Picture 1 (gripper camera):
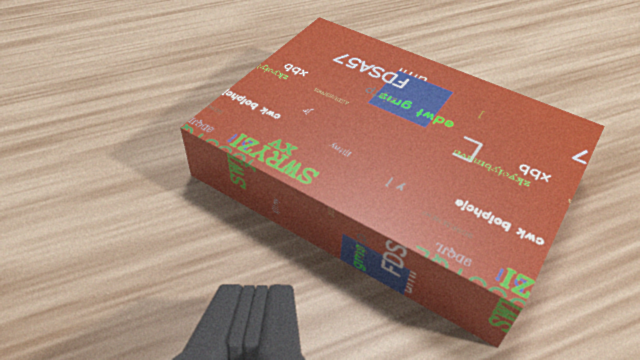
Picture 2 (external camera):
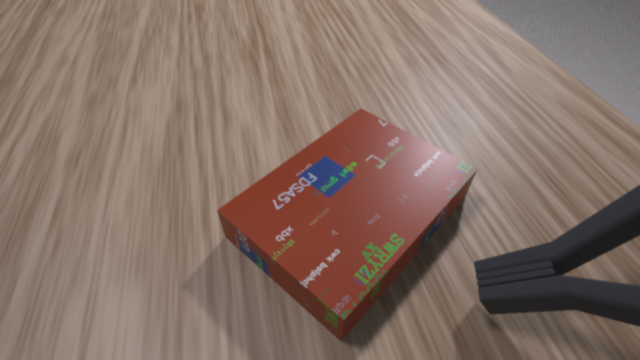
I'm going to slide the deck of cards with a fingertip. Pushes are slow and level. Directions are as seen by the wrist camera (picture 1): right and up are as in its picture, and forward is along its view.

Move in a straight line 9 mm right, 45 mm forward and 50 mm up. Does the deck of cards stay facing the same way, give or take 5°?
No.

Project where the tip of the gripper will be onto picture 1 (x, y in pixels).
(305, 100)

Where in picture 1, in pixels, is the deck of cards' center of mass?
(391, 151)
